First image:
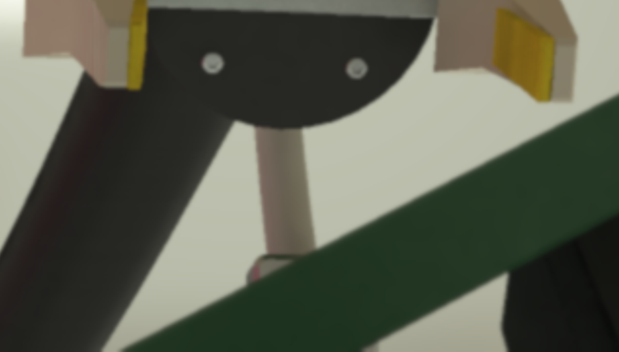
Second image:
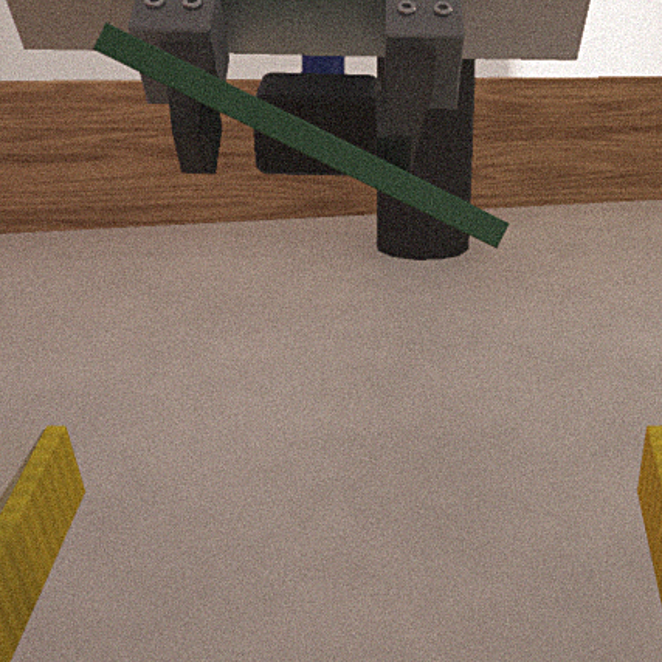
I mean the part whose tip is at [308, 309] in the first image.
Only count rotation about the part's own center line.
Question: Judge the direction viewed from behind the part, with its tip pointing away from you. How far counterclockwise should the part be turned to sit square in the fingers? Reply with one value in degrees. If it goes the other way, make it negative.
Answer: -26
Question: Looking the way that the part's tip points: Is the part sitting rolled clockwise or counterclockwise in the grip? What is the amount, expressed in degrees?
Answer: 26° counterclockwise
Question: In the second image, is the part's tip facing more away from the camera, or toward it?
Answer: Toward
